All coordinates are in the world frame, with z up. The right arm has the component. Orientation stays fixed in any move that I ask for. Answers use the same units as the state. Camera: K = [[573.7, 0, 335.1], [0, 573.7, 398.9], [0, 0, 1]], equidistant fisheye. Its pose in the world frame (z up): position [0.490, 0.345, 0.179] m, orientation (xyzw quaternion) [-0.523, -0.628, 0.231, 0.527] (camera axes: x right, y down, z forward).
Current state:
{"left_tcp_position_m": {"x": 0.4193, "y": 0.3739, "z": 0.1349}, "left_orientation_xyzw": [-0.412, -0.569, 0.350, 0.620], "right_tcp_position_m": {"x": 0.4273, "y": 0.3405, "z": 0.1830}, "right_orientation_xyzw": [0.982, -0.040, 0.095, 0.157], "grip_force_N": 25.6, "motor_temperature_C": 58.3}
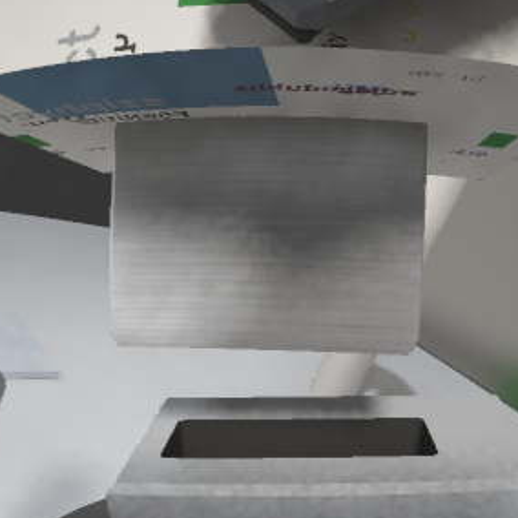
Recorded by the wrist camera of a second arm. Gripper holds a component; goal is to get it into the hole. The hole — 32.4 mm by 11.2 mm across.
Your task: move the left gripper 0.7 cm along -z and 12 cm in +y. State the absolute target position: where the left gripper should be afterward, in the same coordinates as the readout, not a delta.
{"x": 0.4193, "y": 0.4939, "z": 0.1279}

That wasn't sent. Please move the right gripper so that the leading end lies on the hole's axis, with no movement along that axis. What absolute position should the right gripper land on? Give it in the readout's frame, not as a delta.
{"x": 0.4239, "y": 0.3439, "z": 0.1843}

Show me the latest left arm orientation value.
[-0.412, -0.569, 0.350, 0.620]
